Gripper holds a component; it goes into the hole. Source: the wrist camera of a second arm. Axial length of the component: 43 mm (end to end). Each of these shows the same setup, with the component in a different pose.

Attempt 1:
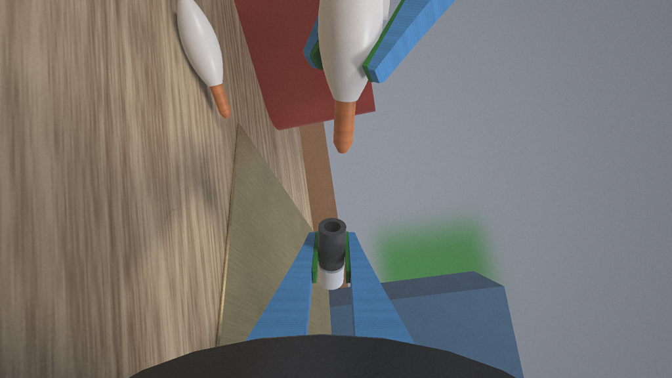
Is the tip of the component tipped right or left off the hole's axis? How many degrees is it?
Left, 1°
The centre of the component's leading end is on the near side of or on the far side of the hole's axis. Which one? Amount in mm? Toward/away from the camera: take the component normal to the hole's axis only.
Near side, 2.4 mm
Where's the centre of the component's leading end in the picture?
(342, 151)
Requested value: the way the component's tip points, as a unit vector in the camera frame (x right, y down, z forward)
[-0.05, 0.84, 0.54]

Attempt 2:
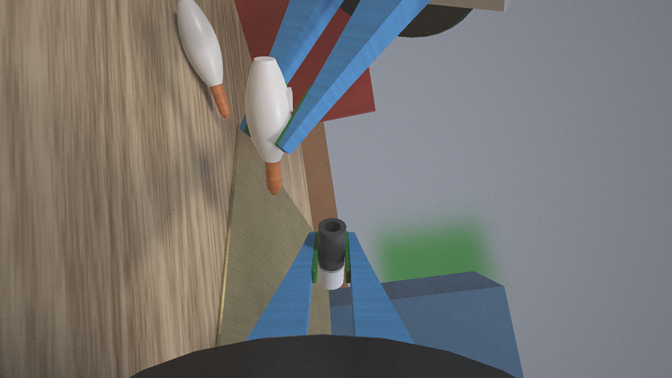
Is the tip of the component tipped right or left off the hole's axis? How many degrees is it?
Left, 1°
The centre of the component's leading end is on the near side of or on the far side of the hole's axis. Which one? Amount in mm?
Far side, 18.6 mm
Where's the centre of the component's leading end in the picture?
(274, 193)
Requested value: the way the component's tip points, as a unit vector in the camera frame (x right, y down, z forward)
[-0.04, 0.83, 0.55]

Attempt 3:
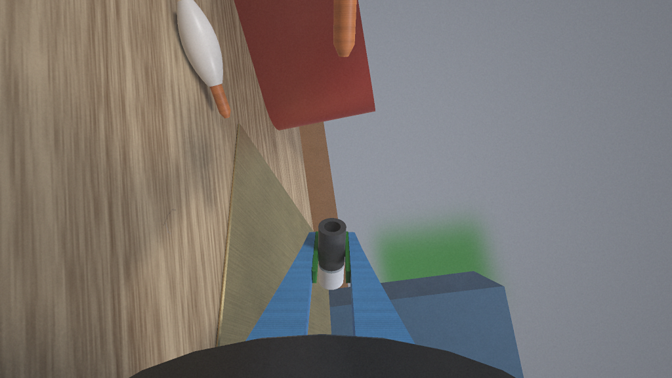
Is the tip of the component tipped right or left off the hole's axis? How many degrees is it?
Right, 1°
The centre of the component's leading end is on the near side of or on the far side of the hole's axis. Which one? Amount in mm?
Far side, 2.7 mm
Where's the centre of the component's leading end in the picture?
(343, 56)
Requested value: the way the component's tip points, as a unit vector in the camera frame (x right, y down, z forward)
[-0.02, 0.85, 0.52]
